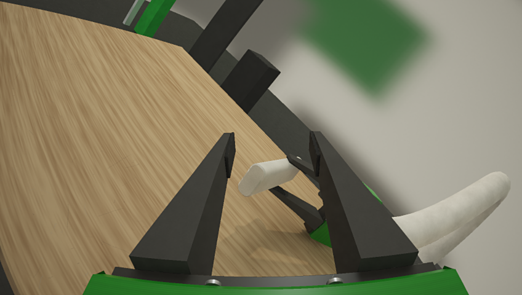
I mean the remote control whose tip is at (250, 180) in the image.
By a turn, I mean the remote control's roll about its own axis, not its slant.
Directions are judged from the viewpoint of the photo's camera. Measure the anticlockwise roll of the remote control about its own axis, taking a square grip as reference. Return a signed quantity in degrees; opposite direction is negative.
6
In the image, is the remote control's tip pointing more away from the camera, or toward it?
toward
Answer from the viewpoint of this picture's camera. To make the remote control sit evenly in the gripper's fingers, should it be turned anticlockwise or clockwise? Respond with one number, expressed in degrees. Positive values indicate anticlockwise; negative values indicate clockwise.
-6
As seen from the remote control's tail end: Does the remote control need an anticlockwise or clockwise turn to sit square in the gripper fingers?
anticlockwise
